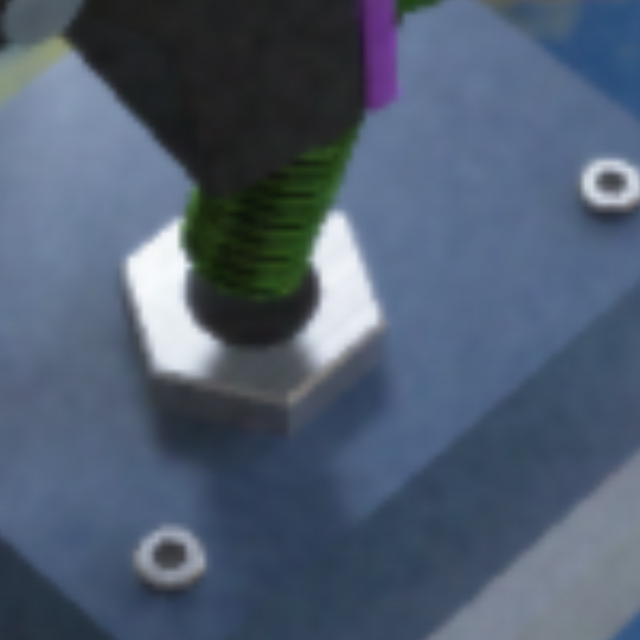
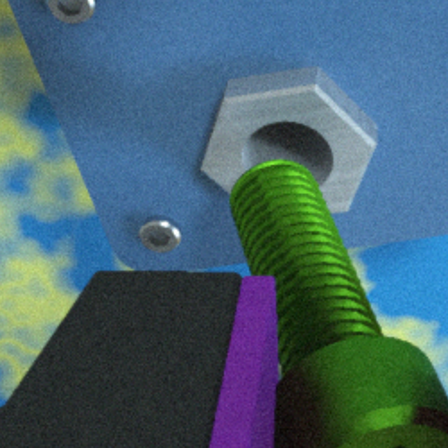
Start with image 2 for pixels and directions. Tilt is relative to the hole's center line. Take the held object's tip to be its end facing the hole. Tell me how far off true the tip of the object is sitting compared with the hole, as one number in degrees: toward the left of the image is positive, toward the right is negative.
17°
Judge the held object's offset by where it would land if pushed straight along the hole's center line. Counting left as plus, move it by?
-1 mm
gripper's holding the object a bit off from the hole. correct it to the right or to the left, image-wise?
to the right
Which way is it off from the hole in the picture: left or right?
Left
